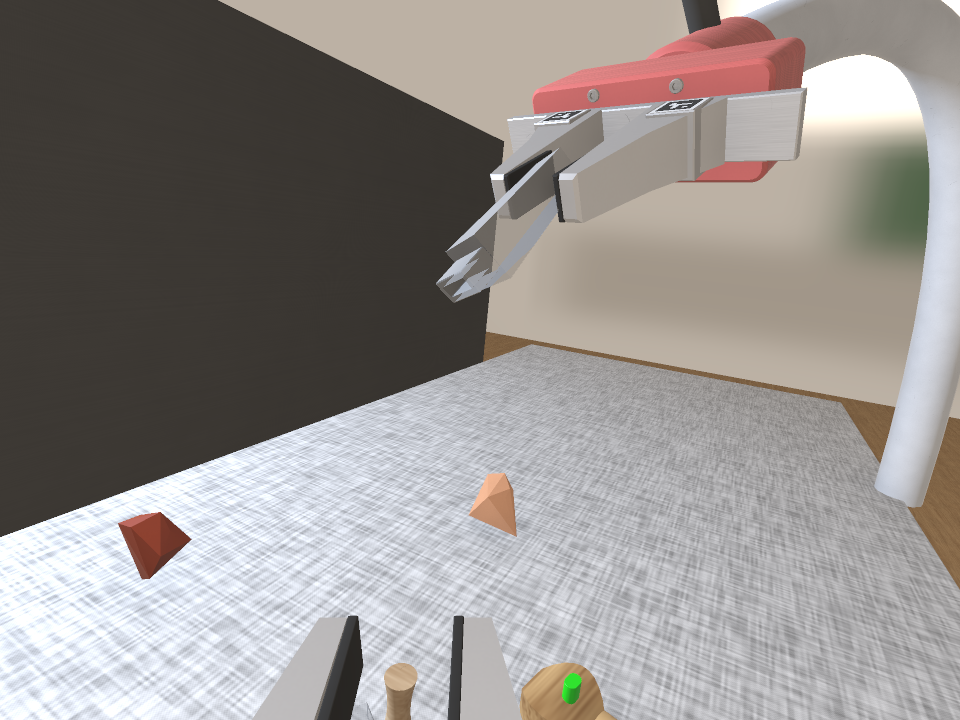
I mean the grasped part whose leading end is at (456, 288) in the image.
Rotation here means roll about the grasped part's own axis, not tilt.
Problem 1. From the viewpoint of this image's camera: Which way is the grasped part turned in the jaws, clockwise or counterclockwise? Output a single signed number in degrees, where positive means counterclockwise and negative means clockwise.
26
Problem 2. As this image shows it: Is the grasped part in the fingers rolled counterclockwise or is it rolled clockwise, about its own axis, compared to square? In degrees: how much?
counterclockwise, 26°
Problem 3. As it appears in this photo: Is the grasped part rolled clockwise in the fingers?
no
